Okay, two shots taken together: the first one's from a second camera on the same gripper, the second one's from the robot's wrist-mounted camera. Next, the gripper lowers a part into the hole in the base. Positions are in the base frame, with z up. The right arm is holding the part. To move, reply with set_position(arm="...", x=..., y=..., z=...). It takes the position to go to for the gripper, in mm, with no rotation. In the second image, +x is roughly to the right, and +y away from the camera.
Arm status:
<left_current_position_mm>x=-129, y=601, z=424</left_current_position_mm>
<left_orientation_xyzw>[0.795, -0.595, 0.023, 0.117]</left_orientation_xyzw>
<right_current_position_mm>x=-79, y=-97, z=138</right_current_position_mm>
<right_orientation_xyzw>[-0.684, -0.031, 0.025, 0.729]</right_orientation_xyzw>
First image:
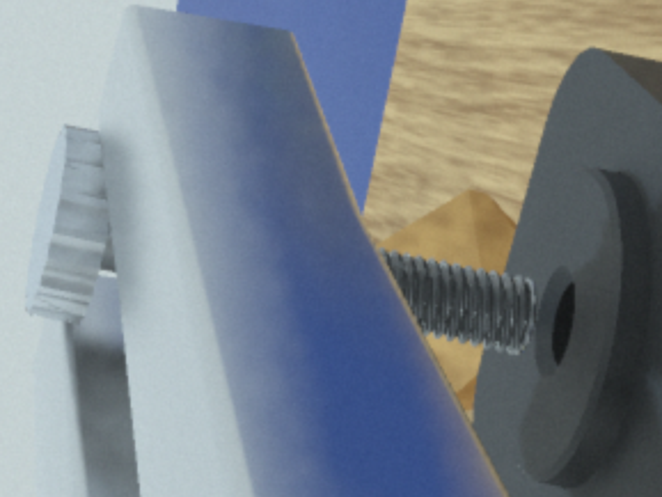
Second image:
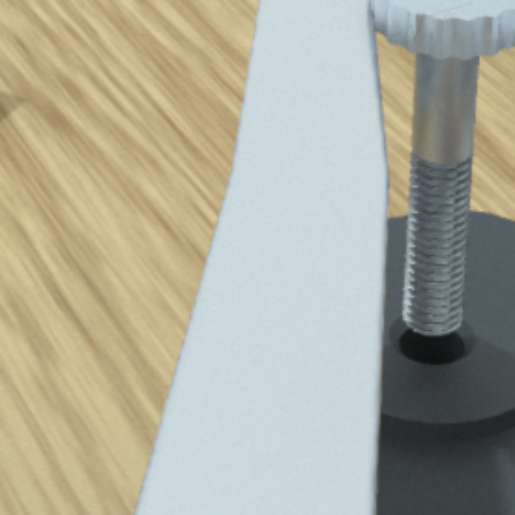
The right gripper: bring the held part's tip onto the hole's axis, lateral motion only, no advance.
set_position(arm="right", x=-79, y=-97, z=138)
